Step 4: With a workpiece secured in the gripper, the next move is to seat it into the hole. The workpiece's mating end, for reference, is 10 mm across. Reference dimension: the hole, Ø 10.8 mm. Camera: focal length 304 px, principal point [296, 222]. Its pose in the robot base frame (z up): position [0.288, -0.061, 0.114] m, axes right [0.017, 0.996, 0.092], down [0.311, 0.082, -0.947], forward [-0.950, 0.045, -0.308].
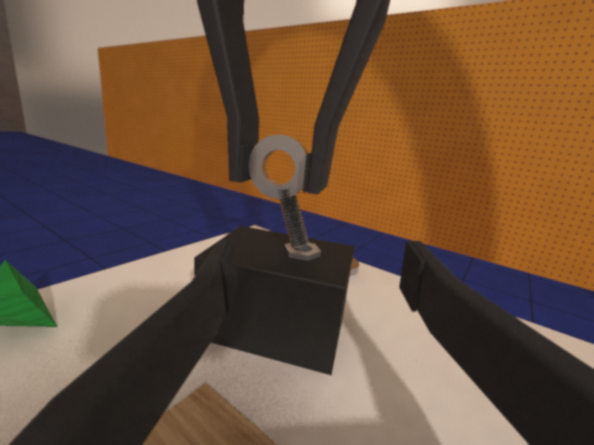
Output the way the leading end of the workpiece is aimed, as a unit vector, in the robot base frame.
[0.13, 0.33, -0.94]
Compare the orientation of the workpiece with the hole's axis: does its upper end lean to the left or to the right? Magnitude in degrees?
left, 20°
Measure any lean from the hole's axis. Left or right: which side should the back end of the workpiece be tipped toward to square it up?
Right
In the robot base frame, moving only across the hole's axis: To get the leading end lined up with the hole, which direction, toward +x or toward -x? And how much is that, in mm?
-x, 5.1 mm
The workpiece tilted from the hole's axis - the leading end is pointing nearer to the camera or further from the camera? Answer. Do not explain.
nearer
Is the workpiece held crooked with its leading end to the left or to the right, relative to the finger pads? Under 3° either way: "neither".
right
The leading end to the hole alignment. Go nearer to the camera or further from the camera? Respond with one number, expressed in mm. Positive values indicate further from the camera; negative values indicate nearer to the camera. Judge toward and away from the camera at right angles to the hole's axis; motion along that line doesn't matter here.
5.2
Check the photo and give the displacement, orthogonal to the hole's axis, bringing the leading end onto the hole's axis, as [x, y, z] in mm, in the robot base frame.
[-5.1, 1.7, 0.0]
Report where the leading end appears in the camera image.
[300, 245]
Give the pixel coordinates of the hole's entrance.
[302, 247]
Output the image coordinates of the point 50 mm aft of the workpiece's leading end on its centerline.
[275, 149]
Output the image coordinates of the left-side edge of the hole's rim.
[292, 246]
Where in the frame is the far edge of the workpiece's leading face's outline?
[300, 242]
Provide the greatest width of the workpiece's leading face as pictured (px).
18 px
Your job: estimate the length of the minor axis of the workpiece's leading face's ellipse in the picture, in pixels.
5 px
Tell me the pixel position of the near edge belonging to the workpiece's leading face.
[299, 247]
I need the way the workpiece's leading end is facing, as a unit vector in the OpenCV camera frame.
[0.24, 0.95, 0.18]
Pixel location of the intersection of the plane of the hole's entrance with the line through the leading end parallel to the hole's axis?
[299, 251]
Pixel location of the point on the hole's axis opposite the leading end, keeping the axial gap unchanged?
[303, 241]
